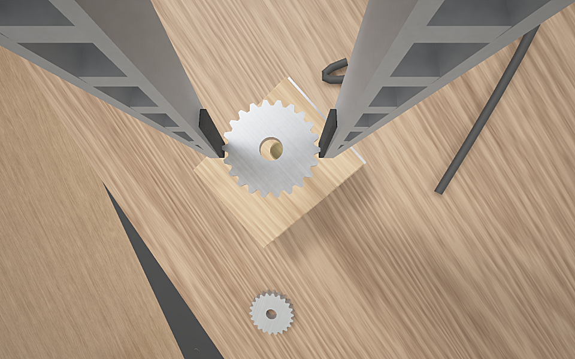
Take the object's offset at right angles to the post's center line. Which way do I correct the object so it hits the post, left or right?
right
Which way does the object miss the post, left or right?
left
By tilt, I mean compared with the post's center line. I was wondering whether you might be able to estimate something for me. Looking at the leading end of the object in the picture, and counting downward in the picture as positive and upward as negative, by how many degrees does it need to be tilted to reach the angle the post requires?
-9°
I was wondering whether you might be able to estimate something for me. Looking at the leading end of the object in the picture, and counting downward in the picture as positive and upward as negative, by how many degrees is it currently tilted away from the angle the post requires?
+9°
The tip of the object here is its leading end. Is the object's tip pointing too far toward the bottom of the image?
Yes
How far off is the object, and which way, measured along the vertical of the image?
0.8 mm toward the top
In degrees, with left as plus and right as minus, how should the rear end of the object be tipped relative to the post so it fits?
+9°
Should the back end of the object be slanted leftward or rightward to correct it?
It should be slanted leftward.
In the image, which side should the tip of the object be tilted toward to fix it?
Right
